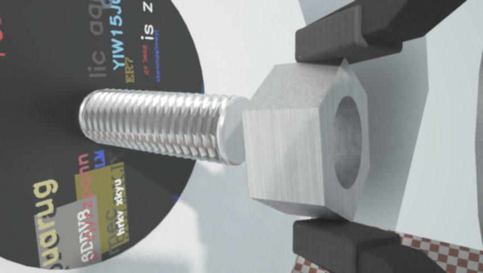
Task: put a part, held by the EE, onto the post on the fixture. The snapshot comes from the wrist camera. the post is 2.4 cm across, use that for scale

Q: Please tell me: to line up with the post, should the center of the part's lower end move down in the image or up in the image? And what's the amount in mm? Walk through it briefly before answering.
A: Leading end at (279, 141), post at (241, 131)
Gap along the axis ≈ 17.6 mm
Pushed straight on, it lands at (230, 135)
Its miss has a component of 5.5 px down in the image
Scale that way ≈ 3.08 px/mm
Offset = 5.5 / 3.08 = 1.8 mm
Answer: 1.8 mm up
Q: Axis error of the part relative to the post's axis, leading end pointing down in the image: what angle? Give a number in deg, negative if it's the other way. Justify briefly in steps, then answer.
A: Leading end at (279, 141)
20 mm back along its center line: (347, 142)
If it were straight, that would be at (347, 149)
The difference has a component of 7.0 px up in the image
At about 3.78 px/mm, that's 7.0 / 3.78 = 1.9 mm
Its rear end leans asin(1.9 / 20) = 5° that way, so its leading end points down in the image
Answer: 5
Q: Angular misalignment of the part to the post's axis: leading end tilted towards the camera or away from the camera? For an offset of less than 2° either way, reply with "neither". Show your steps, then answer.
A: If it were straight, the part would be seen about 63° from end-on
It's seen about 62° from end-on
Its rear end leans 63 - 62 = 1° towards the camera, so its leading end points away from the camera
Answer: neither
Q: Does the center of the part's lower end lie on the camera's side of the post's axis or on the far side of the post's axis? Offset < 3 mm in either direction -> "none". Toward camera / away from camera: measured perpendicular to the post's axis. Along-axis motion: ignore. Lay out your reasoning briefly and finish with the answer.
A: Leading end at (279, 141), post at (241, 131)
Gap along the axis ≈ 17.6 mm
Pushed straight on, it lands at (230, 135)
Its miss has a component of 9.9 px towards the camera
Scale that way ≈ 1.72 px/mm
Offset = 9.9 / 1.72 = 5.8 mm
Answer: Camera's side
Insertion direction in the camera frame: [-0.83, -0.10, 0.55]
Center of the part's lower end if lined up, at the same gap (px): (289, 136)
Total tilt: 5°
